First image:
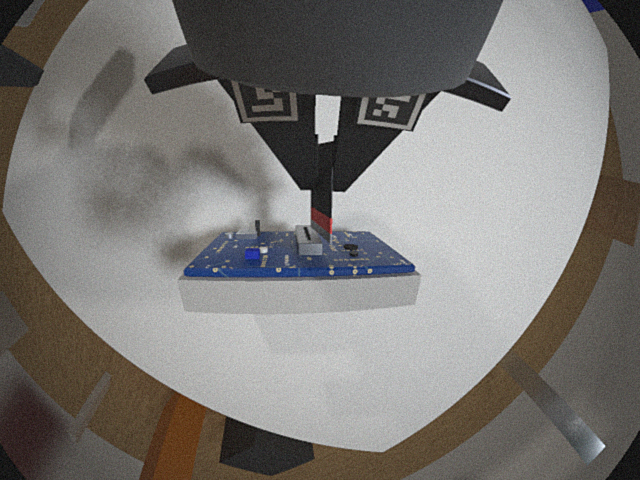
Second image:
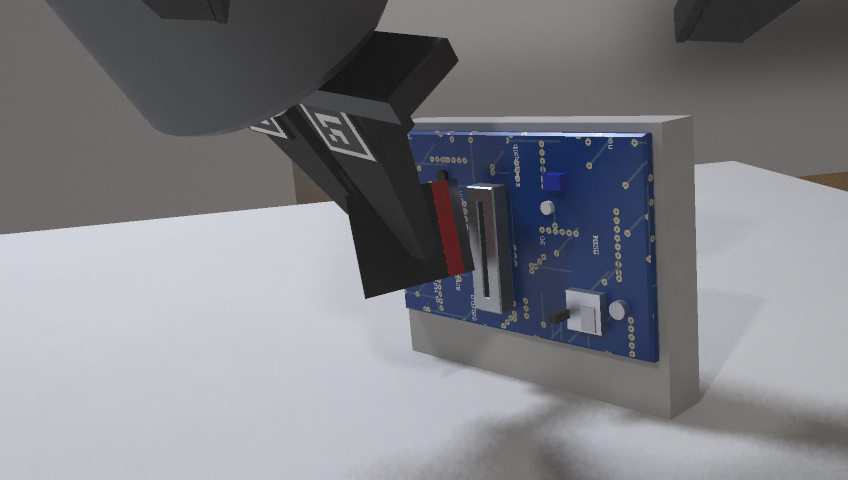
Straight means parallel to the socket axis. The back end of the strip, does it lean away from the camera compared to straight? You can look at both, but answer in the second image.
No
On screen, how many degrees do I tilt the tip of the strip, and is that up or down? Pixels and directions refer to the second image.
3°, up
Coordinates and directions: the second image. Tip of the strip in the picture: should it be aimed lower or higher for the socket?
higher
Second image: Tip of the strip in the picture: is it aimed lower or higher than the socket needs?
lower
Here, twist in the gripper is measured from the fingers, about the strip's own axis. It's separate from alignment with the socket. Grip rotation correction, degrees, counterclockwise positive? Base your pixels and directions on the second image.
-20°
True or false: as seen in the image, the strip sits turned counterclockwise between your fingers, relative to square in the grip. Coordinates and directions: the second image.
True
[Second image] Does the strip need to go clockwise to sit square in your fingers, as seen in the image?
Yes
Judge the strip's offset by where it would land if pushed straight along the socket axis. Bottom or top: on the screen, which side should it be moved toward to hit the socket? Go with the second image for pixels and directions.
bottom
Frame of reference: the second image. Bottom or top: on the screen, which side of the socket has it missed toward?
top
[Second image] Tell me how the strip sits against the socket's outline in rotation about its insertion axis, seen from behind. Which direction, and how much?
Counterclockwise, 12 degrees
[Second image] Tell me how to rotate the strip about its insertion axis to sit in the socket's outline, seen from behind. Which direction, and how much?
Clockwise, 12 degrees
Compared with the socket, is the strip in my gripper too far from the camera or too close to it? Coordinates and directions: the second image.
It's too far from the camera.
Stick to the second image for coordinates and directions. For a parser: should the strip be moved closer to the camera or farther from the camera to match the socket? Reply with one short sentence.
It should be moved closer to the camera.
